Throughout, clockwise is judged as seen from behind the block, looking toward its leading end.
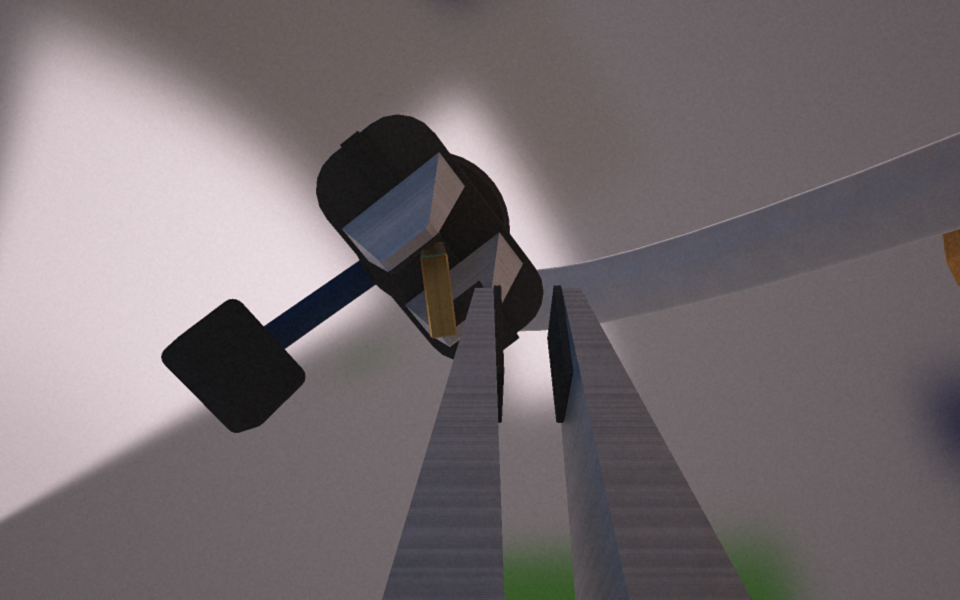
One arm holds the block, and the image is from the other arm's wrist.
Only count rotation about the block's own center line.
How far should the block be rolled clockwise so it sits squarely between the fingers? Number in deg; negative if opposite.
31
